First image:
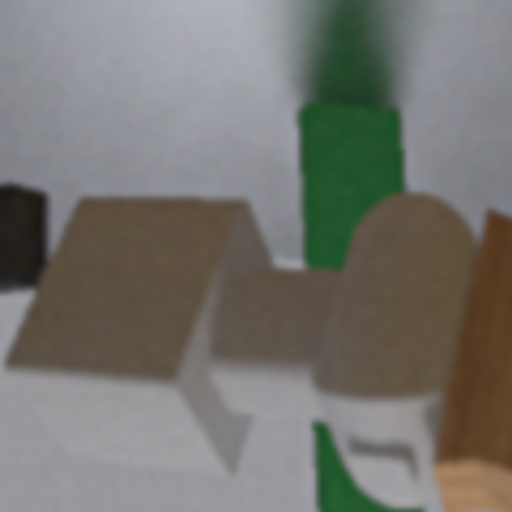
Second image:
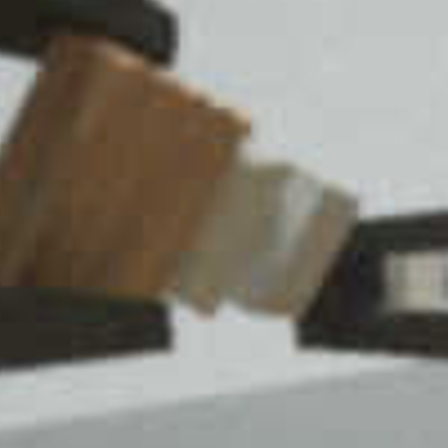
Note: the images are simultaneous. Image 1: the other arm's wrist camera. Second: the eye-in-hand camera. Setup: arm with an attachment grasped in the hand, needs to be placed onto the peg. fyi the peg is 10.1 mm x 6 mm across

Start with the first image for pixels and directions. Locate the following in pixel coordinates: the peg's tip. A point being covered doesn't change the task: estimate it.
(39, 234)
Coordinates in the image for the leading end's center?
(75, 326)
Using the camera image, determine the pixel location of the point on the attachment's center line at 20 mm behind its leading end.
(260, 340)
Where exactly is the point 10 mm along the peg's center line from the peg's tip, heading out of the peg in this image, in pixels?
(123, 223)
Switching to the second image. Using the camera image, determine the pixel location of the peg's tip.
(316, 292)
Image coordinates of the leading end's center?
(286, 234)
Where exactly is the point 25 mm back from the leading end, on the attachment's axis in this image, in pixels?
(219, 215)
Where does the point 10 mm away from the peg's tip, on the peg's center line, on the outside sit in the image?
(299, 296)
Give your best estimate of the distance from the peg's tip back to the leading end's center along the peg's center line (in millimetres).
2
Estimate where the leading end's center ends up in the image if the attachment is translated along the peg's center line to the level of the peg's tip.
(289, 234)
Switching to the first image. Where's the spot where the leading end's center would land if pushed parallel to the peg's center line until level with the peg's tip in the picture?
(61, 327)
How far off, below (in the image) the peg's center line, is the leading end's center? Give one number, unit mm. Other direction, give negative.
9
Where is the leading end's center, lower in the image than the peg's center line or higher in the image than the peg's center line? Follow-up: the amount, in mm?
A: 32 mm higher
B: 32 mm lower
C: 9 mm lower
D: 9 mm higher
C
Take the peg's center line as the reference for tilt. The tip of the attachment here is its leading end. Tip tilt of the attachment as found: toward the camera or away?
As found, the tip is tilted 4° toward the camera.
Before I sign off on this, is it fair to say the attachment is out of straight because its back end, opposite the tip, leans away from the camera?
Yes
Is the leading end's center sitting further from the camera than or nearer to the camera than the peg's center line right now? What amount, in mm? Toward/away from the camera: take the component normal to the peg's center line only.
2 mm further
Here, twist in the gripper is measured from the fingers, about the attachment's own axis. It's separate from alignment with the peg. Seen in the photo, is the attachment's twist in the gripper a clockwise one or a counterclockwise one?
It's a clockwise twist.
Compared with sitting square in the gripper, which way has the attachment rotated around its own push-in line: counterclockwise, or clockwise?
It has rotated clockwise, by 31 degrees.
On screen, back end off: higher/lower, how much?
Lower, 8°
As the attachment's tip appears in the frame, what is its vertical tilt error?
Tip tilted up
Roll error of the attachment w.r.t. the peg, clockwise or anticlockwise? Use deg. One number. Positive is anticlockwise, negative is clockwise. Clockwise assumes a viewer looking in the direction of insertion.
-31
